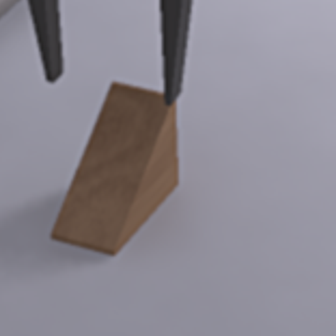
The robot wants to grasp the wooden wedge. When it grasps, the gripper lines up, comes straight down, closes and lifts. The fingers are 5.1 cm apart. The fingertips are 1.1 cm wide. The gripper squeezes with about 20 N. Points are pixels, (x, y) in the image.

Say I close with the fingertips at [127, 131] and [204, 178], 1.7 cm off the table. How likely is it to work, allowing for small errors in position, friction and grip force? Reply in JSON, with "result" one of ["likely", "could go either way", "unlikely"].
{"result": "could go either way"}
